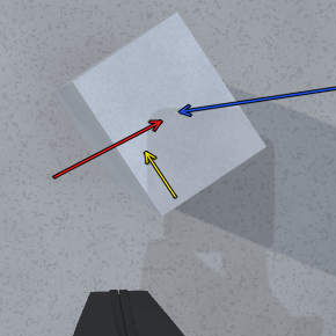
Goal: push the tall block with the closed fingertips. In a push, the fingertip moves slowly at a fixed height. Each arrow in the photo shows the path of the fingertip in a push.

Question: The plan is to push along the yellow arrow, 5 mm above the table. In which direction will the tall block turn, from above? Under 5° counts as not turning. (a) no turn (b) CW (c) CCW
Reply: a
